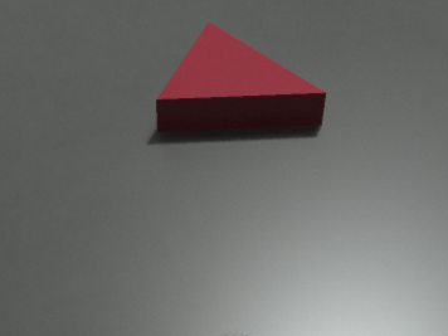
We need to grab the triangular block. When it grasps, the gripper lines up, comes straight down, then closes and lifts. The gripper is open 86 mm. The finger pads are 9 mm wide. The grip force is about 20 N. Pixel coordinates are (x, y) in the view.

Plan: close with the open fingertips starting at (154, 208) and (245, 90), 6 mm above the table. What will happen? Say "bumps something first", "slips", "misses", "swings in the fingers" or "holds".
bumps something first
